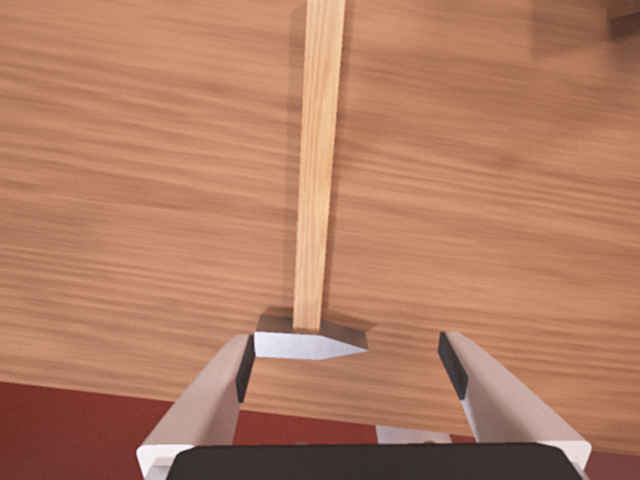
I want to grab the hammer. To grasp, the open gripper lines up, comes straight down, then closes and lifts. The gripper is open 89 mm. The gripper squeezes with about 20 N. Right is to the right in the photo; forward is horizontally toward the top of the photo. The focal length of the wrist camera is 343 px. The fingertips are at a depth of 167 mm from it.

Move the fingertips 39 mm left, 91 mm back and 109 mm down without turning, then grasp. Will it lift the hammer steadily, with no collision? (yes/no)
no

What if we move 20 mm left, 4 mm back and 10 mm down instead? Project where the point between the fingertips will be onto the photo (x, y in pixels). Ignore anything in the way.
[307, 337]

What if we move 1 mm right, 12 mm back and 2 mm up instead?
[348, 365]

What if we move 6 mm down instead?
[345, 334]

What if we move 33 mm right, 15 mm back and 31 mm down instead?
[398, 329]

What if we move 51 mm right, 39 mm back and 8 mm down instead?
[435, 392]

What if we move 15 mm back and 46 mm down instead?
[340, 315]

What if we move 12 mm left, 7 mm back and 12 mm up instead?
[322, 371]
